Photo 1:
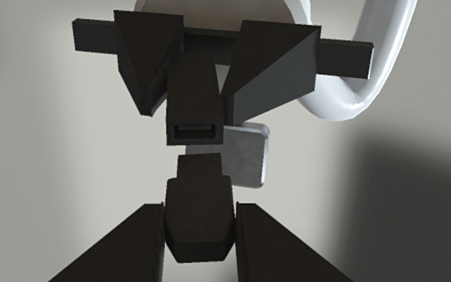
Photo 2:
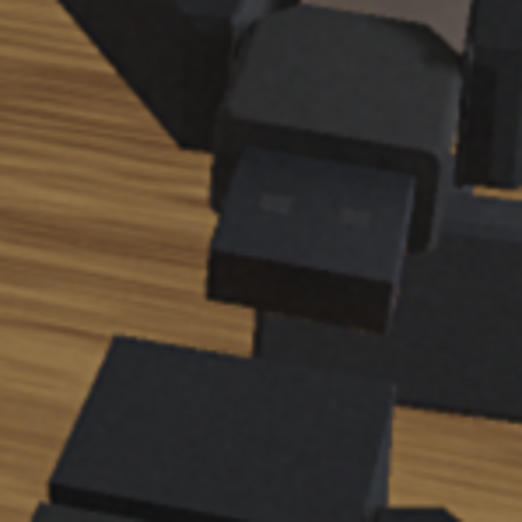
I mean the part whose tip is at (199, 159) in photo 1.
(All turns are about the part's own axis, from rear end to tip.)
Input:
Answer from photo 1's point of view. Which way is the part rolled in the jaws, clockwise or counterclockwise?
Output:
counterclockwise
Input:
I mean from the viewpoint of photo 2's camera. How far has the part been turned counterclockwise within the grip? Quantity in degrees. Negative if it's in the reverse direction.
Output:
-3
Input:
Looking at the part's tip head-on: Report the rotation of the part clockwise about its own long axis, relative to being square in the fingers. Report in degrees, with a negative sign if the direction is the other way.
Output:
3
